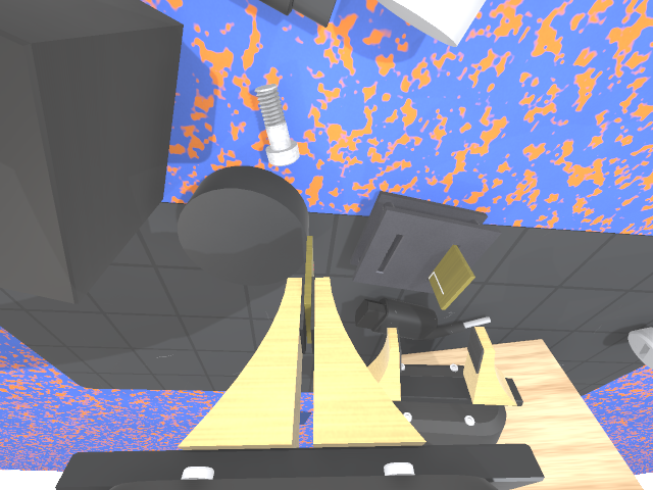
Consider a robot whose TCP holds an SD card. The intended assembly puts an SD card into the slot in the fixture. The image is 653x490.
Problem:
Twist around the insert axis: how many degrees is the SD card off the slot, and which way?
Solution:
14°, counterclockwise
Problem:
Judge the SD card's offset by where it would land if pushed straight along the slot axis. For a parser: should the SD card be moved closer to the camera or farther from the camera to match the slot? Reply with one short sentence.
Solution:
It should be moved farther from the camera.
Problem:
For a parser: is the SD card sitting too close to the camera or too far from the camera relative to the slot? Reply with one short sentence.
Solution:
It is too close to the camera.
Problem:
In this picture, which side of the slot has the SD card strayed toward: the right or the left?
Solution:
It has strayed toward the left.
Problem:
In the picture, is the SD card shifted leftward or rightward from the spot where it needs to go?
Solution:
It's shifted leftward.
